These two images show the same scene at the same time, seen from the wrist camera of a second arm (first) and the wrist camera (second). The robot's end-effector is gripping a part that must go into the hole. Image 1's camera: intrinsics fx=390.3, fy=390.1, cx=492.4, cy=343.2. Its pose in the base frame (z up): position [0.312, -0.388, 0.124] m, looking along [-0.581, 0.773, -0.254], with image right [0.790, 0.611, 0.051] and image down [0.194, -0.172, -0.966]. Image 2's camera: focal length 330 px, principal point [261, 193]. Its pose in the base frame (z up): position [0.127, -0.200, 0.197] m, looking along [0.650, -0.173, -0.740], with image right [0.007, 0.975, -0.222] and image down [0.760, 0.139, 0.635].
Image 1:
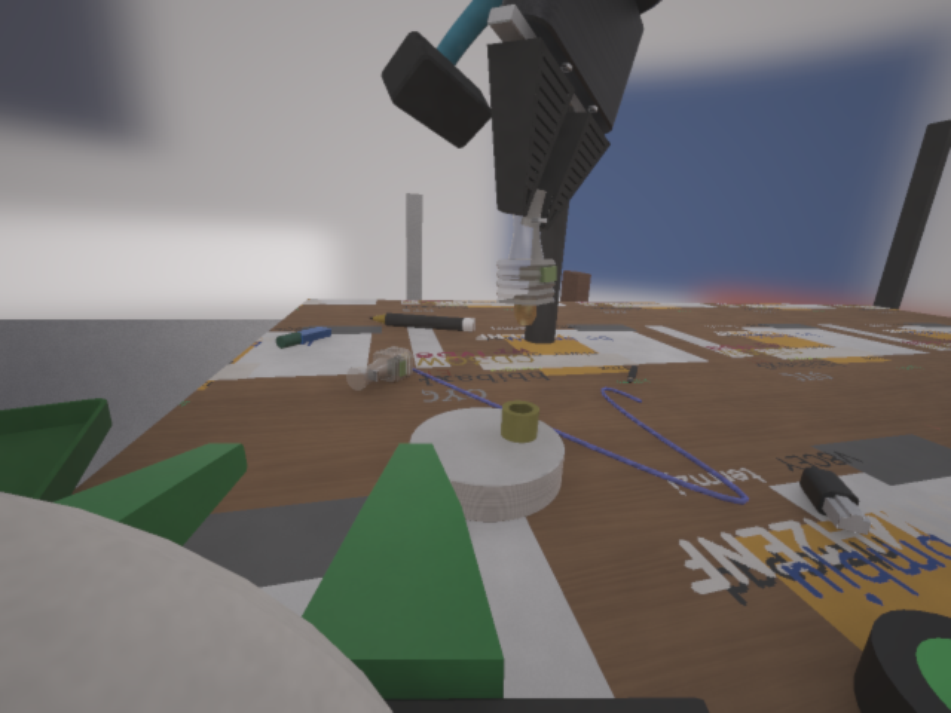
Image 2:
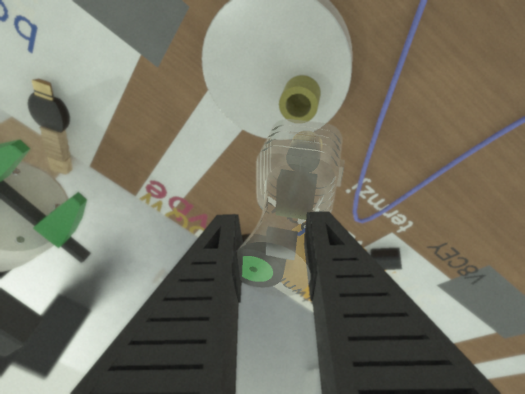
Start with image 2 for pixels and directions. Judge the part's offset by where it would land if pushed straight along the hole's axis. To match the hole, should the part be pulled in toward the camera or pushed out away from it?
Pushed out

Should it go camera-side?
No.

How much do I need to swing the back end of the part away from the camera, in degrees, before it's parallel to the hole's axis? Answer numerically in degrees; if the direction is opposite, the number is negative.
3

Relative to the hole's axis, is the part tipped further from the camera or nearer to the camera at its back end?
nearer

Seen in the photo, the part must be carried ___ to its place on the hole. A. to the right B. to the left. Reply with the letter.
B

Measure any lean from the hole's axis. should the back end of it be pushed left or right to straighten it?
right

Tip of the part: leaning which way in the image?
Right
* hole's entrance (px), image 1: [520, 407]
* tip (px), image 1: [525, 323]
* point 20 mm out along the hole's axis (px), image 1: [523, 373]
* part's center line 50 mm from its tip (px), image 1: [526, 230]
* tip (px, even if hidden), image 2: [308, 139]
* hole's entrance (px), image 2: [298, 105]
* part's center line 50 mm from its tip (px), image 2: [285, 220]
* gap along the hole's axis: 45 mm
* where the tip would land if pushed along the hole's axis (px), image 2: [318, 93]
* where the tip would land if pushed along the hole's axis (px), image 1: [519, 399]
